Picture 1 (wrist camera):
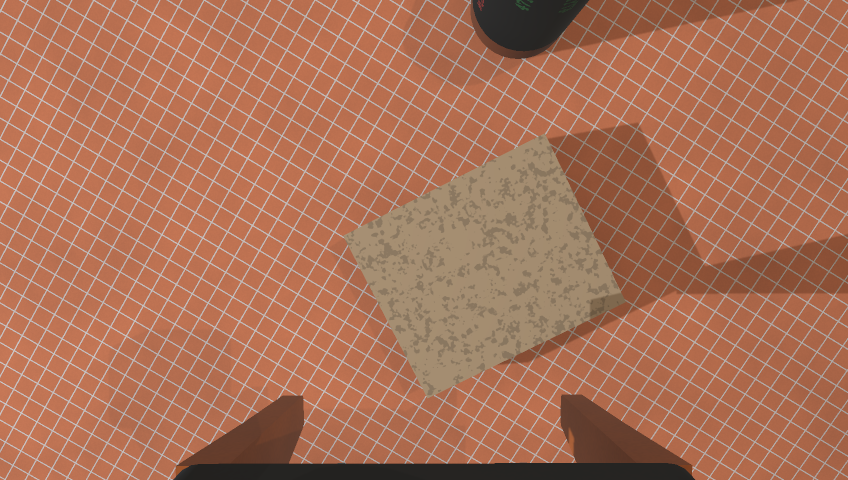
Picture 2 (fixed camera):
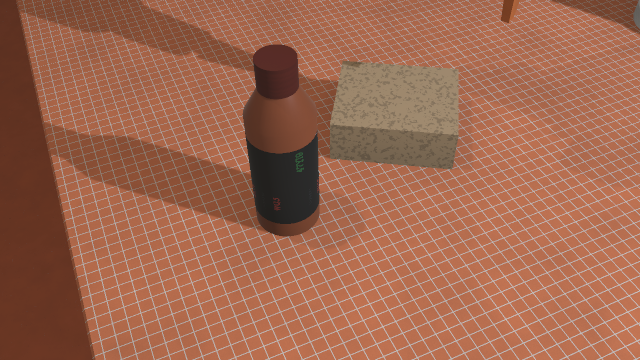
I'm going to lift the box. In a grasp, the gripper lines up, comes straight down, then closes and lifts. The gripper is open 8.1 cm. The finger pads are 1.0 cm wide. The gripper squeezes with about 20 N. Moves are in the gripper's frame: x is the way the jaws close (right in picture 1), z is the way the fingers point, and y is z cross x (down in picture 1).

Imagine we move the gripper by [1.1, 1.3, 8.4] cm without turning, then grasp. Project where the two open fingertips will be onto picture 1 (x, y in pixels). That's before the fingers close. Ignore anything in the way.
[369, 363] and [539, 362]

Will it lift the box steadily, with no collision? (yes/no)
no
